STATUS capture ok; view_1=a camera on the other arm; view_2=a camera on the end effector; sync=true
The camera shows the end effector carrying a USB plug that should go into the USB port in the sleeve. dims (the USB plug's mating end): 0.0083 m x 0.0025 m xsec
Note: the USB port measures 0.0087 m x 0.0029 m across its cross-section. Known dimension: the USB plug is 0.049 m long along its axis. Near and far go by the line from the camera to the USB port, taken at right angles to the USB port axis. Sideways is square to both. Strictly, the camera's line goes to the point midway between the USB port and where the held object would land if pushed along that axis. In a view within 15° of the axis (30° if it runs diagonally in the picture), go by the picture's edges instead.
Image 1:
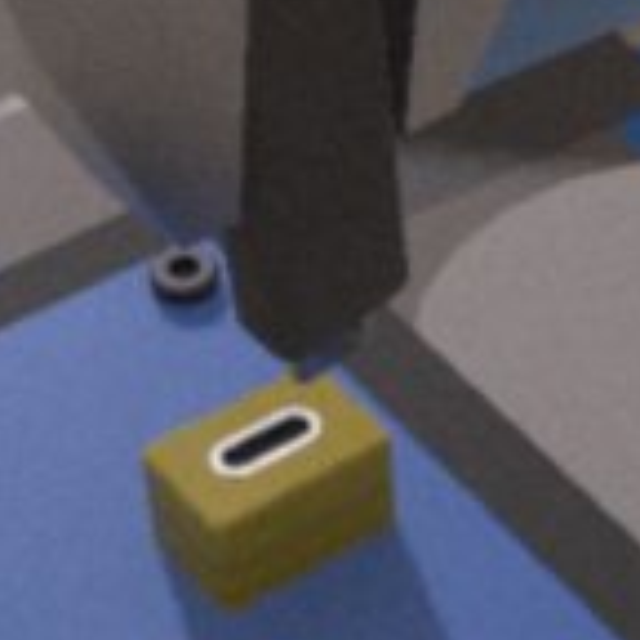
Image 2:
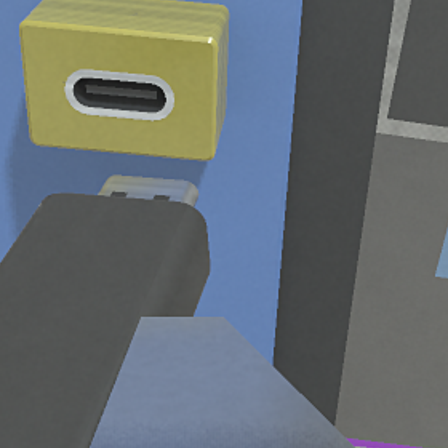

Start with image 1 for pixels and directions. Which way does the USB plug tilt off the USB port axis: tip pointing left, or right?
right
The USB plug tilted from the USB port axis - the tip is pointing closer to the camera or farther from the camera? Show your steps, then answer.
Tip at [332, 354]
30 mm back along its center line: [294, 101]
If it were straight, that would be at [307, 59]
The difference has a component of 37.3 px closer to the camera
At about 8.51 px/mm, that's 37.3 / 8.51 = 4.4 mm
Its back end leans asin(4.4 / 30) = 8° that way, so its tip points farther from the camera
=> farther
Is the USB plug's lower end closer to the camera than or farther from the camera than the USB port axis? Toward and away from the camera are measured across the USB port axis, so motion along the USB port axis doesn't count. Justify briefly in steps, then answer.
Image 1: tip at [332, 354], USB port at [265, 441]
Image 2: tip at [152, 188], USB port at [119, 95]
Let g be the gap along the axis, d the offset away from image 1's camera, and s the offset to the right in image 1
s ≈ 6.1 mm
In image 1 it looks 6.5 mm out along the axis: 0.71 g + 0.7 d - 0.01 s = 6.5
In image 2 it looks 5.5 mm out along the axis: 0.42 g - 0.91 d + 0.03 s = 5.5
Solving: g = 10.3 mm, d = -1.1 mm
=> closer
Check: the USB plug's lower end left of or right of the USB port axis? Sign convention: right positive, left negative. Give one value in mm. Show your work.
Tip at [332, 354], USB port at [265, 441]
Gap along the axis ≈ 10.3 mm
Pushed straight in, it lands at [339, 444]
Its miss has a component of 73.2 px right
Scale that way ≈ 11.95 px/mm
Offset = 73.2 / 11.95 = 6.1 mm
=> 6.1
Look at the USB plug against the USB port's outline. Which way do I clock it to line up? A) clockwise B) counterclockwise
A
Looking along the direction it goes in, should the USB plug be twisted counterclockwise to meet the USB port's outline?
No.
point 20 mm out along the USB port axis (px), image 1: [246, 262]
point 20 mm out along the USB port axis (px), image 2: [66, 194]
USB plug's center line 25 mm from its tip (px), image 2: [46, 393]
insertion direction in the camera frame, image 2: [0.04, -0.58, 0.82]
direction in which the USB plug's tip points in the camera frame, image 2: [0.15, -0.65, 0.75]
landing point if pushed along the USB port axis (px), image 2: [171, 139]
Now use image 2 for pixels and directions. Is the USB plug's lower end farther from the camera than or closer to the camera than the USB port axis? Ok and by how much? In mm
farther, 1.8 mm
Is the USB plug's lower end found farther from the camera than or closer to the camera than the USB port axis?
farther
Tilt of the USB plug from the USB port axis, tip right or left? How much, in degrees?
right, 3°
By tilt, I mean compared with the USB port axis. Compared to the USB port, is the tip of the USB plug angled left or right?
Right.
